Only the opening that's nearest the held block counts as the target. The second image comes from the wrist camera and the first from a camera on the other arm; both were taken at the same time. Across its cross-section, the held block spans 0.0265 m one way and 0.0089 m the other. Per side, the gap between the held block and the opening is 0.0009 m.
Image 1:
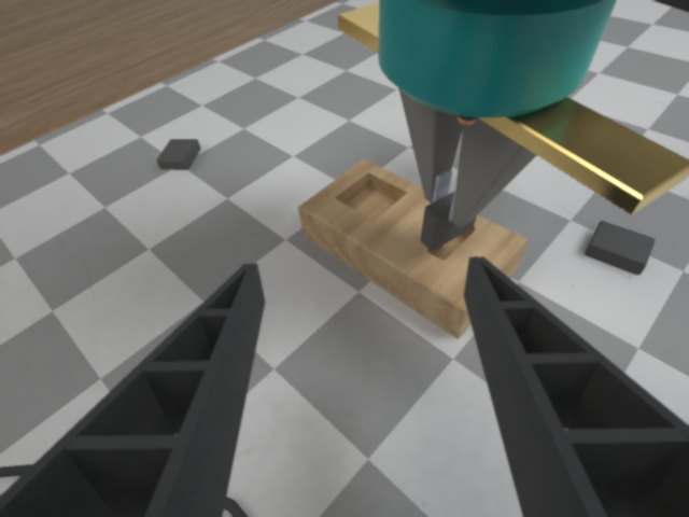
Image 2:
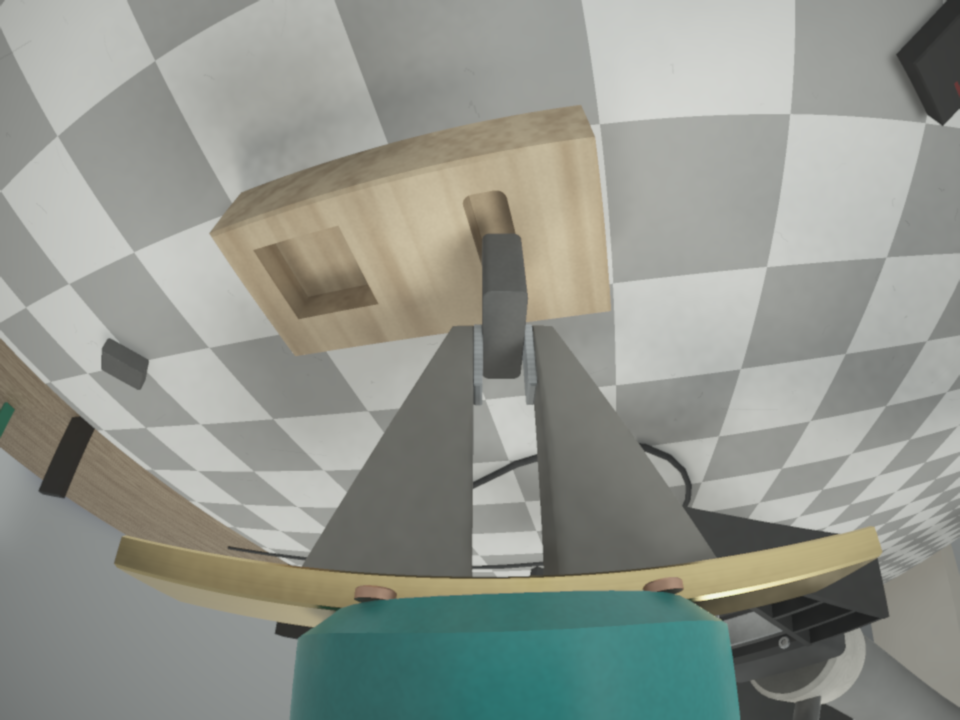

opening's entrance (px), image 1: [451, 239]
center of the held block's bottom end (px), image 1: [447, 233]
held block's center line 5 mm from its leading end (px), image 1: [448, 225]
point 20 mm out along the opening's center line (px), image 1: [456, 208]
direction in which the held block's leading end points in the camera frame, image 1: [0.04, 0.63, 0.77]
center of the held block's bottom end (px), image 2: [500, 278]
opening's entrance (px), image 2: [495, 240]
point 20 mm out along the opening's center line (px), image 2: [494, 293]
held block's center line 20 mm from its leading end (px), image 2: [503, 338]
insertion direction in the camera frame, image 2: [0.04, -0.76, 0.65]
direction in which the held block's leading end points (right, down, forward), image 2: [0.00, -0.75, 0.66]
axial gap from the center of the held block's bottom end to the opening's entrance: 8.4 mm
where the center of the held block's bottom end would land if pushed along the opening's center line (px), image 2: [500, 257]
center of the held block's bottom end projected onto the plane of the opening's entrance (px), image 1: [445, 245]
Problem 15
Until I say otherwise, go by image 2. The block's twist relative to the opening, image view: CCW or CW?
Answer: CW
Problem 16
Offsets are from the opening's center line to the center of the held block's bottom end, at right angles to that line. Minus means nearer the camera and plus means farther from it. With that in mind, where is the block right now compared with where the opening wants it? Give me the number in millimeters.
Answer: +5.3 mm
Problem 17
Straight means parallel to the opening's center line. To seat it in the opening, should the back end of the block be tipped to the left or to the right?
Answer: left
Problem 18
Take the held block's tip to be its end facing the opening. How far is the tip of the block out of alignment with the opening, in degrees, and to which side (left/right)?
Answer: 2.4 degrees, left
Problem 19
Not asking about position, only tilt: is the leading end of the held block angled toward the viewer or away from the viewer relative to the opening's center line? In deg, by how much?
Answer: away, 0.8 deg
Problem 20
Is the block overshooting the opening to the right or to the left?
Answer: right
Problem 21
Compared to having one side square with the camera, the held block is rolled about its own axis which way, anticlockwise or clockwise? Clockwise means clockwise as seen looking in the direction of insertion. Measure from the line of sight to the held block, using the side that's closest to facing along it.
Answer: clockwise
